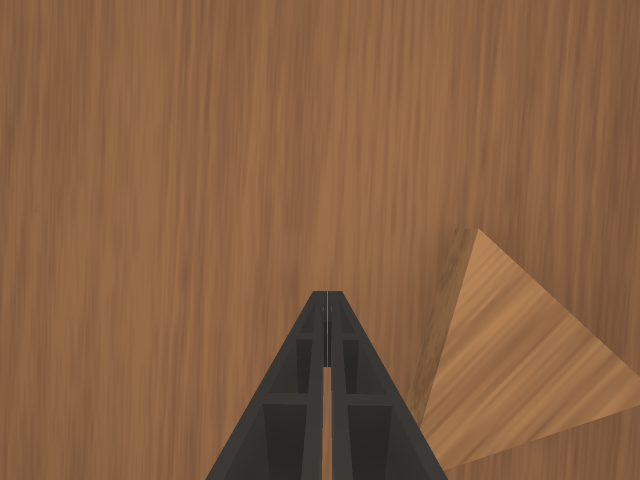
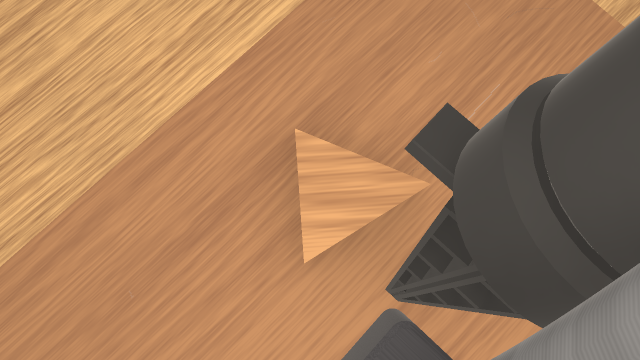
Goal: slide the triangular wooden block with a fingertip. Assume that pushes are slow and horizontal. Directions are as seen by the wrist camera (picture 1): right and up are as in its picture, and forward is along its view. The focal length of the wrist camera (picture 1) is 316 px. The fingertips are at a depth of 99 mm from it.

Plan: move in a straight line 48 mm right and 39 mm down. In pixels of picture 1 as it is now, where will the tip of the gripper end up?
[479, 436]

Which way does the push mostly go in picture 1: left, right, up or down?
right

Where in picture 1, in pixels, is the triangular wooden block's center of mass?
[498, 359]

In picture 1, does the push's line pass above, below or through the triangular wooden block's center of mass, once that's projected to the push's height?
Below it

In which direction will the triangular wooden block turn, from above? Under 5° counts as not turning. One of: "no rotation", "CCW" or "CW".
CCW
